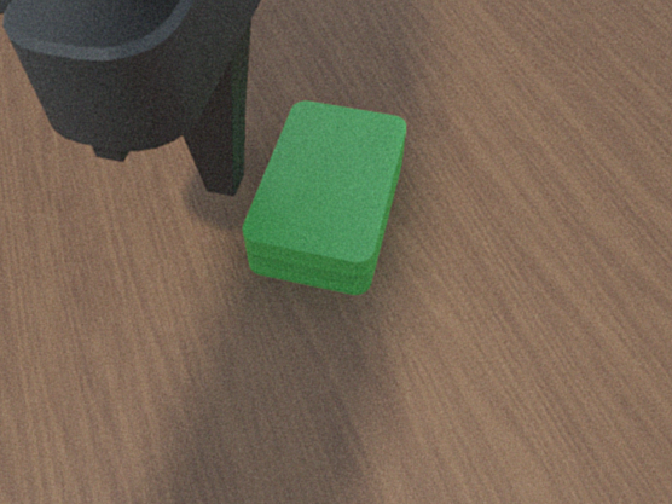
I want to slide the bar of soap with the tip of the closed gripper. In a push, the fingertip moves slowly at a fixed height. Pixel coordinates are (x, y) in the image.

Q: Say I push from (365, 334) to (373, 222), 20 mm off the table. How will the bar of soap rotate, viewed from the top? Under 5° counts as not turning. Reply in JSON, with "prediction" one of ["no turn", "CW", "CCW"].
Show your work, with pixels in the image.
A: In the image, it goes mostly up.
The center of mass is at (329, 192). Projected to the push's height, it's at (329, 181).
The push's line passes right of the center of mass.
Pushing up, right of the center of mass, turns it counterclockwise.
Answer: {"prediction": "CCW"}
